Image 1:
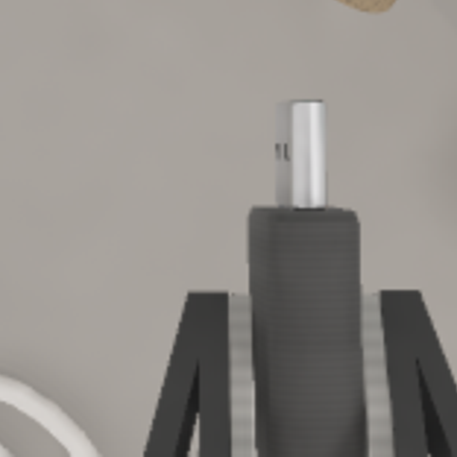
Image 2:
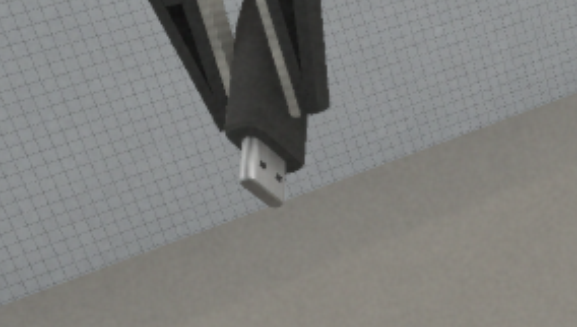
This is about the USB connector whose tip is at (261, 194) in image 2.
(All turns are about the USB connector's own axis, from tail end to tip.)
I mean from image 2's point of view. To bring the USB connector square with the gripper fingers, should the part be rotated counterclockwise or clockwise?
clockwise
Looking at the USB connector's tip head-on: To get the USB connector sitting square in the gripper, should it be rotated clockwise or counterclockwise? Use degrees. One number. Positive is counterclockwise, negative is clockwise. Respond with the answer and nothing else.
-7
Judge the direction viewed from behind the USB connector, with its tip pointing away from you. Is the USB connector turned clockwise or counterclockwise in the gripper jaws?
clockwise
